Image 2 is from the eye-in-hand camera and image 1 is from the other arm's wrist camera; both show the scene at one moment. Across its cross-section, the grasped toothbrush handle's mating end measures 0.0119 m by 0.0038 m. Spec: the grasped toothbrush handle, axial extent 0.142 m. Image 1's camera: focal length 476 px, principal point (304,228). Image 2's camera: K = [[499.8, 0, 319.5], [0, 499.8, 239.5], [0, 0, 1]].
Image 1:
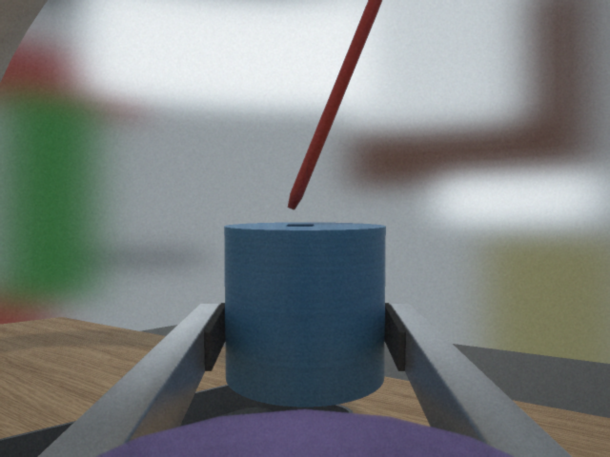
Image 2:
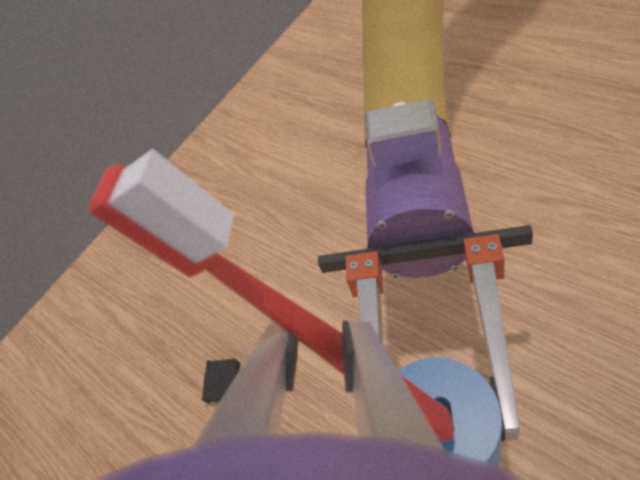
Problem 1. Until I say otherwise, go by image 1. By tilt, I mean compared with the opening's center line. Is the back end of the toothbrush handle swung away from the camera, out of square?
No
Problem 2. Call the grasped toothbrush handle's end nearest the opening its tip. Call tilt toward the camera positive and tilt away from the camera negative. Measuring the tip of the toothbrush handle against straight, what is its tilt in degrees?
-4°
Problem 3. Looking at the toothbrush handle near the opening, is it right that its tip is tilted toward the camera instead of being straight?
No
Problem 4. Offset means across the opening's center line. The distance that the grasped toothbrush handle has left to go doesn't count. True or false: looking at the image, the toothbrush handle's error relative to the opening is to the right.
False
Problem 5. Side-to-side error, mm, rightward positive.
-2.6 mm
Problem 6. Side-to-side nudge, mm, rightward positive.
2.6 mm
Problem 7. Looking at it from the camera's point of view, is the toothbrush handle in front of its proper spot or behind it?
behind
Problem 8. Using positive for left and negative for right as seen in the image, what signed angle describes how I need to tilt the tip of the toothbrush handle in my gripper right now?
-22°
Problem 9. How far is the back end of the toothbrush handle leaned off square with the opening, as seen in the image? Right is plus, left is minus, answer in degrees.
22°
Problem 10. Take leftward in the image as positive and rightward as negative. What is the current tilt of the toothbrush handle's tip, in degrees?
22°
